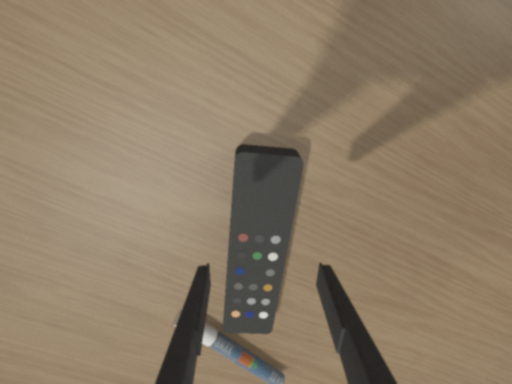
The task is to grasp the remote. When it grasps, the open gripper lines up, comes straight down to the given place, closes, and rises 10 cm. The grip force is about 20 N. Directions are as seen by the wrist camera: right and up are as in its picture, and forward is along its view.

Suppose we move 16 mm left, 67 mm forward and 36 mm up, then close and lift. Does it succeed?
No

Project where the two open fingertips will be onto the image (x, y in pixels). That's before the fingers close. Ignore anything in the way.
(203, 198) and (275, 198)
